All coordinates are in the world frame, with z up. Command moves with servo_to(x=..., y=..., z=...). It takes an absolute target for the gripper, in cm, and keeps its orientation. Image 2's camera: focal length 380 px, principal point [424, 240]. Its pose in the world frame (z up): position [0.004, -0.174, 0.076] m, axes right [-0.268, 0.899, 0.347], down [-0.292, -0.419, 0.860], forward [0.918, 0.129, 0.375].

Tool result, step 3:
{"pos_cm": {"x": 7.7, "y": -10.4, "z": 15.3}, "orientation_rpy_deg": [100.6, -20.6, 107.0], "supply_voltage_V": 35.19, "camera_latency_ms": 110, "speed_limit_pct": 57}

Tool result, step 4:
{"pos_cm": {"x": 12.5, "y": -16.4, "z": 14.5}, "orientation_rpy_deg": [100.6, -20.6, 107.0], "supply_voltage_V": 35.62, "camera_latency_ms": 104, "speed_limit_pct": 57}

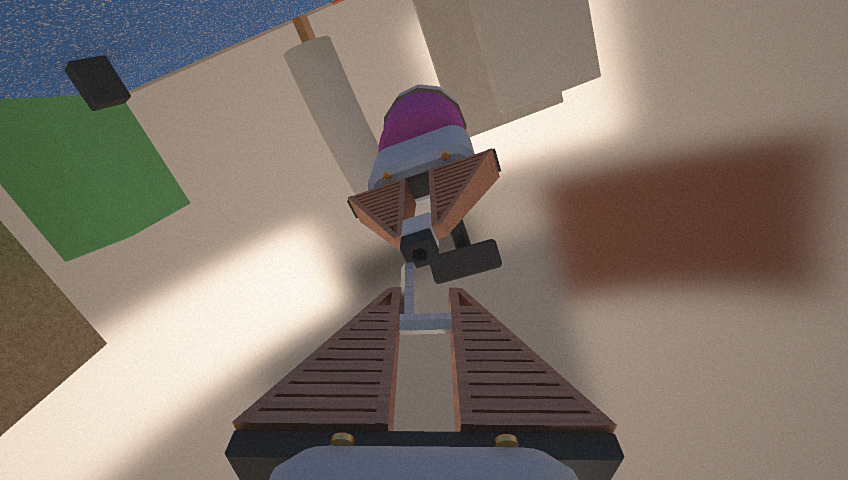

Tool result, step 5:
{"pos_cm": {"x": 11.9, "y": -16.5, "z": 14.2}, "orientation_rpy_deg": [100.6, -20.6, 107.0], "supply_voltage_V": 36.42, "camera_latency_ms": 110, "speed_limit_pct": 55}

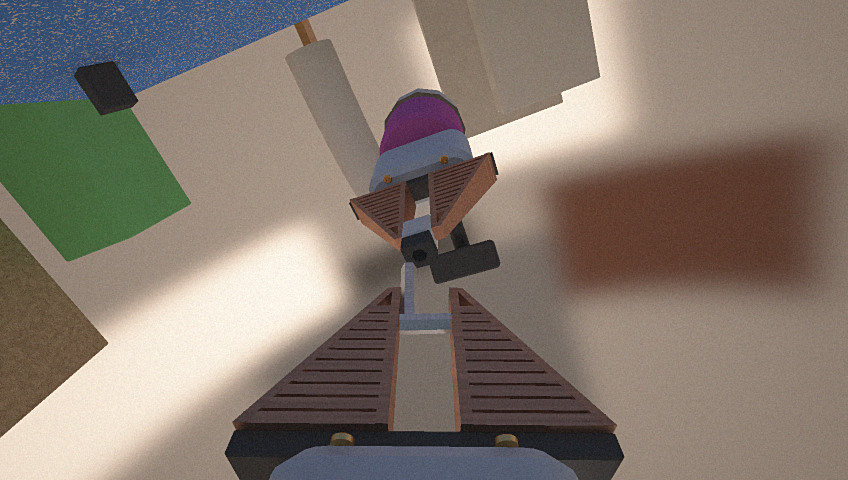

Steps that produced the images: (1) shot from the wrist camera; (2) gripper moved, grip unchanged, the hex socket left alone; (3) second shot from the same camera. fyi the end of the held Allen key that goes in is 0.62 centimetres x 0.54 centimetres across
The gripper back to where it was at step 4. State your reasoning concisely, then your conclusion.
Now at {"x": 11.9, "y": -16.5, "z": 14.2}
Move by {"x": 0.6, "y": 0.1, "z": 0.3}
x: 11.9 + 0.6 = 12.5
y: -16.5 + 0.1 = -16.4
z: 14.2 + 0.3 = 14.5
Answer: servo_to(x=12.5, y=-16.4, z=14.5)
